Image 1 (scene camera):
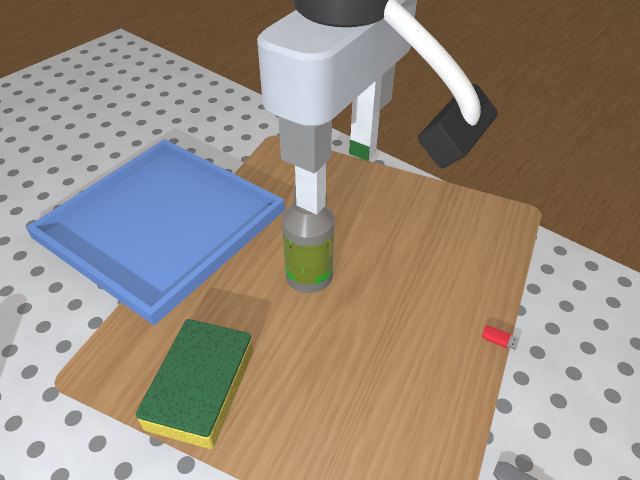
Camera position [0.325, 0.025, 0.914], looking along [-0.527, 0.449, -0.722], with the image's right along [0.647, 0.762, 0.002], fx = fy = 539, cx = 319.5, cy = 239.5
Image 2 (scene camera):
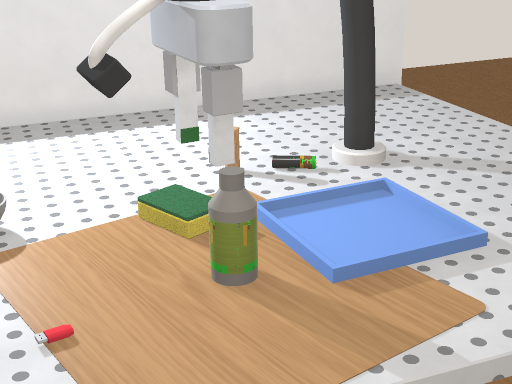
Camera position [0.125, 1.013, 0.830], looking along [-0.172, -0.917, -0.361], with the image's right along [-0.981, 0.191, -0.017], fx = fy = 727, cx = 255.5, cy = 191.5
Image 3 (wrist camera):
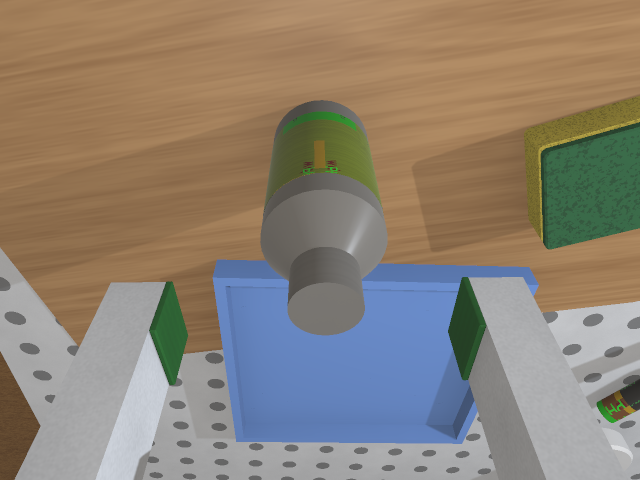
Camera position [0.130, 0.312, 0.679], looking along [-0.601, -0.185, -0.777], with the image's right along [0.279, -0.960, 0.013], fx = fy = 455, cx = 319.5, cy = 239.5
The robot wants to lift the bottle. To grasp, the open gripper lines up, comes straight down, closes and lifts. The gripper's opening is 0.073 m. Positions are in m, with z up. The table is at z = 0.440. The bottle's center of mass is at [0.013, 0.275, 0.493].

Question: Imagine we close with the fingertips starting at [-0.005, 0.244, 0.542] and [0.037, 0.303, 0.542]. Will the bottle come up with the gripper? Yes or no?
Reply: Yes

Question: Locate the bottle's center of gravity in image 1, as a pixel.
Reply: [308, 242]
